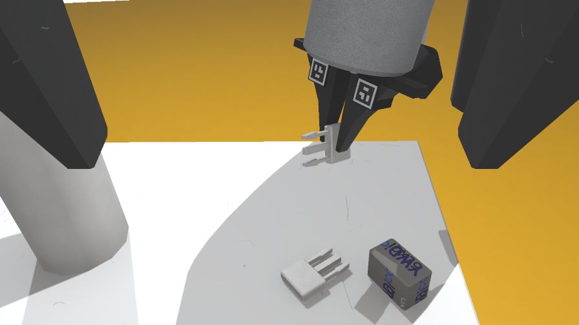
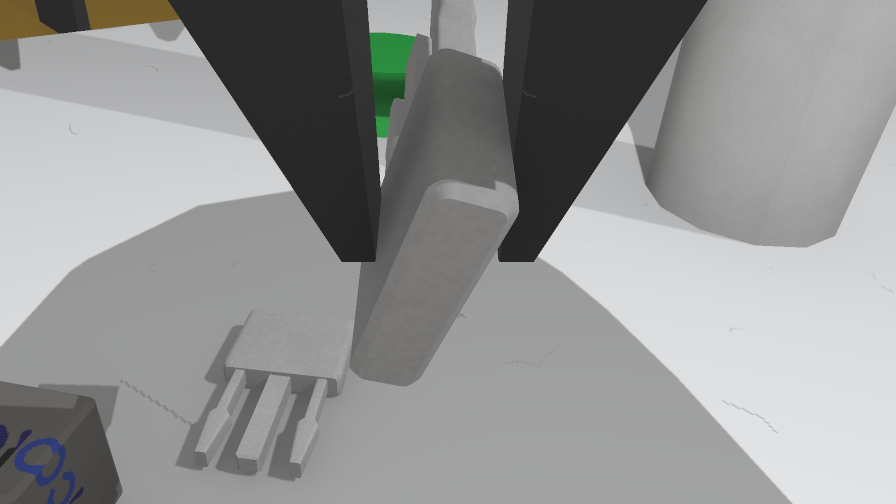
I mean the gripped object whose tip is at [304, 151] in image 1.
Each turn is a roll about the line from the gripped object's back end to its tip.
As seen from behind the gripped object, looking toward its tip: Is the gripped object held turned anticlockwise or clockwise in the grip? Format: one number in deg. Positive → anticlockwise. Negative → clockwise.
-19

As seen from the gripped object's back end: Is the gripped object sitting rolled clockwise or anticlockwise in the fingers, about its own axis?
clockwise

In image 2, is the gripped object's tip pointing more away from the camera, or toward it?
away

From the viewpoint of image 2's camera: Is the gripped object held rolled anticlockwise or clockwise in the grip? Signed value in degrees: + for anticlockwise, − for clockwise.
-19

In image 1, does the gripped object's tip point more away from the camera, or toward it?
toward

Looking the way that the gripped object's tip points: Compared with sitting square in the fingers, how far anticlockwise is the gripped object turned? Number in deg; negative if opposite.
-19
